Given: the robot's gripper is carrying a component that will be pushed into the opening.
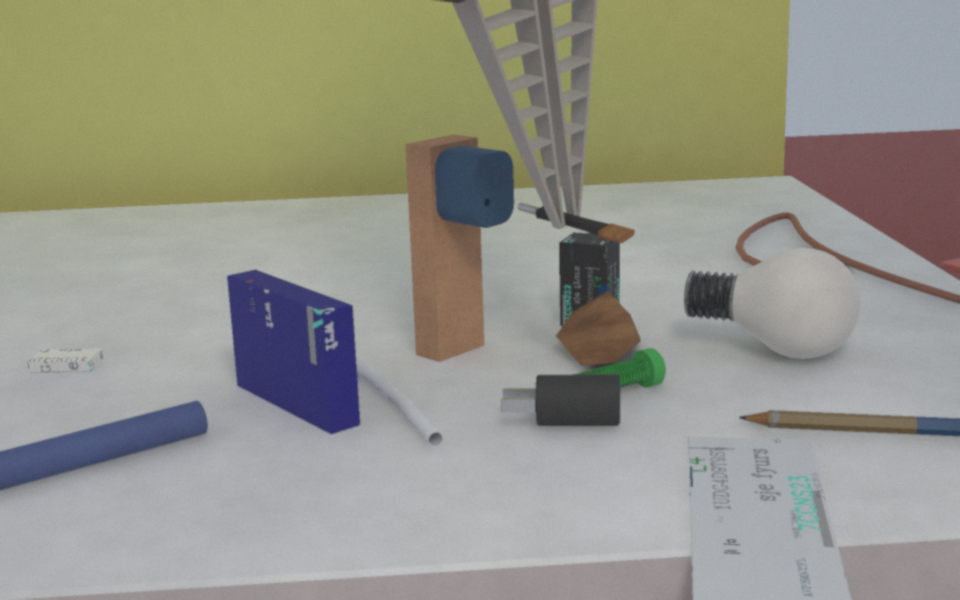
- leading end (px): (519, 206)
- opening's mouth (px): (487, 202)
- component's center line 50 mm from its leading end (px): (601, 229)
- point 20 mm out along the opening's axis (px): (517, 208)
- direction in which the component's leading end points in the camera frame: [-0.74, -0.26, 0.62]
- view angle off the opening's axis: 47 degrees
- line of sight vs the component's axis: 52 degrees
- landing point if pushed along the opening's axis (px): (487, 200)
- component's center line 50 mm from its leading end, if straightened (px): (600, 219)
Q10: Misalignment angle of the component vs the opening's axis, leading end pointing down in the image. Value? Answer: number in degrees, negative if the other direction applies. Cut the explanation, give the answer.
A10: -5
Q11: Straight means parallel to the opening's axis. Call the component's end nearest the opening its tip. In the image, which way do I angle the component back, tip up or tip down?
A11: Tip down
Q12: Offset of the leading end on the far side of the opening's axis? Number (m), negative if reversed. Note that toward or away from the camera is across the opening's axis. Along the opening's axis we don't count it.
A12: 0.000
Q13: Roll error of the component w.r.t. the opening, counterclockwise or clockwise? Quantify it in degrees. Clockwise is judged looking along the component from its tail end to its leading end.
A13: Hard to tell from this view: probably between 3 degrees counterclockwise and 47 degrees counterclockwise. I'd look again from closer, or from another side.
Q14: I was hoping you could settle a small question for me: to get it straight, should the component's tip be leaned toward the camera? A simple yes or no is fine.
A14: No
